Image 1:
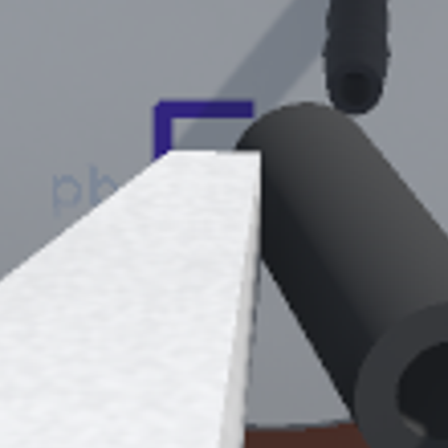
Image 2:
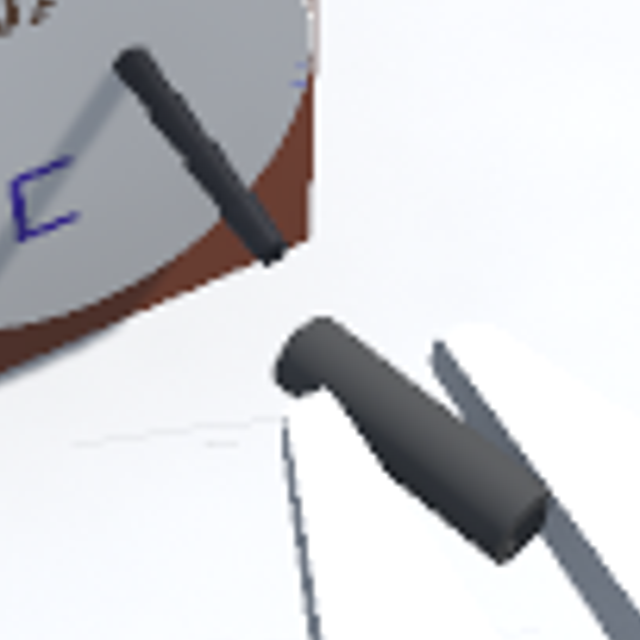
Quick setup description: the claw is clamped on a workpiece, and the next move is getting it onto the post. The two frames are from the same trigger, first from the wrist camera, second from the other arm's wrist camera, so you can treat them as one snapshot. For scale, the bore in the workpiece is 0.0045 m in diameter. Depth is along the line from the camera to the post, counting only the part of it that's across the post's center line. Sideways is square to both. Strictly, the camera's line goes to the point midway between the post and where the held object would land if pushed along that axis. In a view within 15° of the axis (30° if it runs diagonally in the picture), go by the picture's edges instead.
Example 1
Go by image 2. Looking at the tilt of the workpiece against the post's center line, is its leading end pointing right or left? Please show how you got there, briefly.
Leading end at (301, 349)
20 mm back along its center line: (465, 480)
If it were straight, that would be at (418, 510)
The difference has a component of 56.0 px right
At about 11.53 px/mm, that's 56.0 / 11.53 = 4.9 mm
Its tail end leans asin(4.9 / 20) = 14° that way, so its leading end points left
So: left

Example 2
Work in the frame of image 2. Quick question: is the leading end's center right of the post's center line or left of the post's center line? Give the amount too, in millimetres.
left, 3.1 mm

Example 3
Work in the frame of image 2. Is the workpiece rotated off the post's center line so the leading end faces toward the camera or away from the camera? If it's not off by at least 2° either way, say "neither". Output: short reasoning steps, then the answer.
If it were straight, the workpiece would be seen about 59° from end-on
It's seen about 66° from end-on
Its tail end leans 66 - 59 = 7° away from the camera, so its leading end points toward the camera
So: toward

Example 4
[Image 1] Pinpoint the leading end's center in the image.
(300, 172)

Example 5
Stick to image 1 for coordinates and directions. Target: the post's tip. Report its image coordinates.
(354, 89)

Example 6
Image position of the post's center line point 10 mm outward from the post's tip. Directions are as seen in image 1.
(352, 146)

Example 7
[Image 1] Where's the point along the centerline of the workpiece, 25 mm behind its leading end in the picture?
(434, 371)

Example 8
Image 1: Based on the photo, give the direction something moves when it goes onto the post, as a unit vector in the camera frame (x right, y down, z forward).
[-0.01, -0.35, 0.94]

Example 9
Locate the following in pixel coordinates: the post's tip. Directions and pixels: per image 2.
(273, 254)

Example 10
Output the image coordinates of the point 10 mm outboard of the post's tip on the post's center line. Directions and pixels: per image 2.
(327, 327)

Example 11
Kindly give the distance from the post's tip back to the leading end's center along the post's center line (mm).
10.0 mm

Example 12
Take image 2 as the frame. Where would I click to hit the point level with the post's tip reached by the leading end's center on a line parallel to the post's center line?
(248, 275)

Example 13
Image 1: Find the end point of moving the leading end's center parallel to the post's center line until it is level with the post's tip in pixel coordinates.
(306, 113)

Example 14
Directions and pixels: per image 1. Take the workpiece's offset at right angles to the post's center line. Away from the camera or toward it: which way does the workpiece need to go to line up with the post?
toward

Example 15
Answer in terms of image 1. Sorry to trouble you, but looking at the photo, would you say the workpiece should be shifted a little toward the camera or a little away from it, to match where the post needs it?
toward
